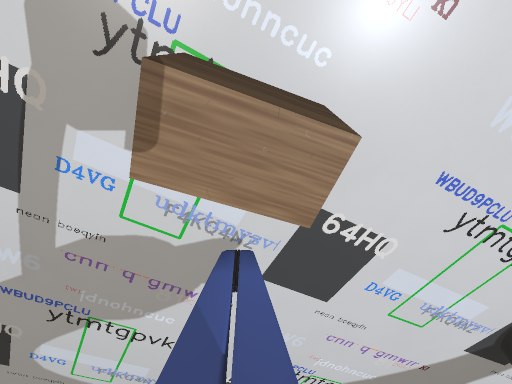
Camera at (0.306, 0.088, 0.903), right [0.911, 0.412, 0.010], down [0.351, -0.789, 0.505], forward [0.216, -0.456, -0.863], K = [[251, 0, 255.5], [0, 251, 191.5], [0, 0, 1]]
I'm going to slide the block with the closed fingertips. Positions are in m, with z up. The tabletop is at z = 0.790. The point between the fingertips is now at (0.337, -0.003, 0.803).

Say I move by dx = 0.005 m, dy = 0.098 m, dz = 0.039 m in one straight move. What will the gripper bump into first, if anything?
The block
